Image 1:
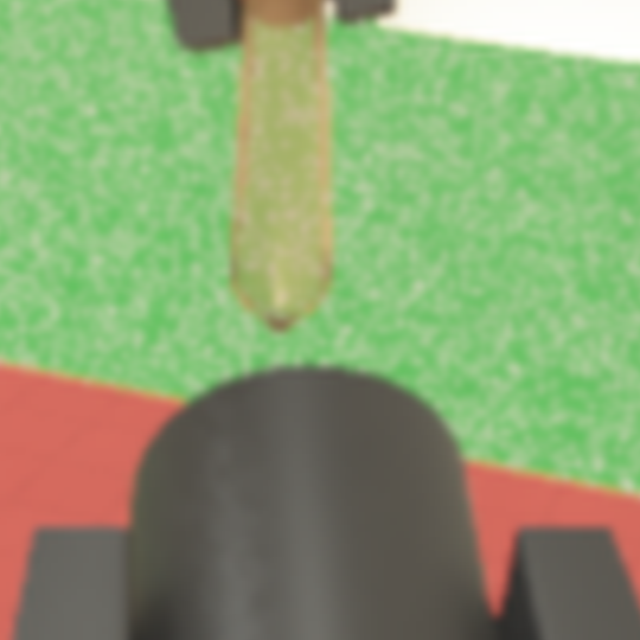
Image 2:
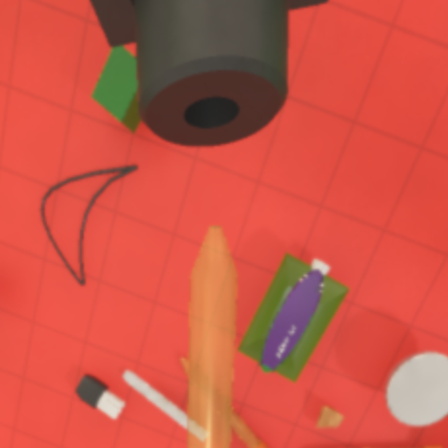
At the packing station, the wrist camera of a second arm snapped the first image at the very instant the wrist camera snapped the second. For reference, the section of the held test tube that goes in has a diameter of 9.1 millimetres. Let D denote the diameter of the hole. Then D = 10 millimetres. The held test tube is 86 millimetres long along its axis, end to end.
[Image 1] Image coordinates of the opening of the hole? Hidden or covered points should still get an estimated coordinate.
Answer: (298, 488)
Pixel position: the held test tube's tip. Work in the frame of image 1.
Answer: (279, 321)
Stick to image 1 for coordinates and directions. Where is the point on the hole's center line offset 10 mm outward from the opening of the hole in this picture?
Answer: (291, 408)
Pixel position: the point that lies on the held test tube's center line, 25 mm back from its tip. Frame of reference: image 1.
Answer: (282, 185)
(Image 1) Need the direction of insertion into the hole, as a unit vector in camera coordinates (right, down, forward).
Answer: [0.00, 0.74, -0.67]
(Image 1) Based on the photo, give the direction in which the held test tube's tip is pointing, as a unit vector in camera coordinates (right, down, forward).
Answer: [-0.07, 0.67, -0.74]
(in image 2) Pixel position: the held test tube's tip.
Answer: (215, 227)
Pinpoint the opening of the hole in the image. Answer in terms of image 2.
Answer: (211, 113)
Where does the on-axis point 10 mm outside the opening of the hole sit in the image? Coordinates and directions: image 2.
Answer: (212, 178)
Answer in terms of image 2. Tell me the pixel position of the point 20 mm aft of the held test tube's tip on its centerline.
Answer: (211, 346)
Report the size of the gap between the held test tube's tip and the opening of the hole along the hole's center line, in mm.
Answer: 18.6
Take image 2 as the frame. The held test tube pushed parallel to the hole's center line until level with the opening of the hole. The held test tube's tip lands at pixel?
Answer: (213, 105)
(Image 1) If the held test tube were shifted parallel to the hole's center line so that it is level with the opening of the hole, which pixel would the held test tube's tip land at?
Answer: (292, 465)
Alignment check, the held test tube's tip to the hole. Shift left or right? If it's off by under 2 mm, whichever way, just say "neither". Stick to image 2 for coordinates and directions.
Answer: neither
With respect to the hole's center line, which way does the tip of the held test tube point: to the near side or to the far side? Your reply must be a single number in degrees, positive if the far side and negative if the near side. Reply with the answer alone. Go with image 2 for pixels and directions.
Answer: -6
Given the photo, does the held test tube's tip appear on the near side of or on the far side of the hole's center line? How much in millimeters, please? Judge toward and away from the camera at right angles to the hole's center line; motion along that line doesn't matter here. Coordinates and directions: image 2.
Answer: 2.5 mm to the near side
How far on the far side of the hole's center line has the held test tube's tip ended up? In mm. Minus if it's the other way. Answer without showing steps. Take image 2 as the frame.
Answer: -2.5
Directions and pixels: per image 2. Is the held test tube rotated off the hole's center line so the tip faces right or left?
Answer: Right
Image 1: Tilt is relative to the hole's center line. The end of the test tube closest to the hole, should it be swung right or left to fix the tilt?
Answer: It should be swung right.
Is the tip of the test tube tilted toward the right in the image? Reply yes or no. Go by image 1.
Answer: no
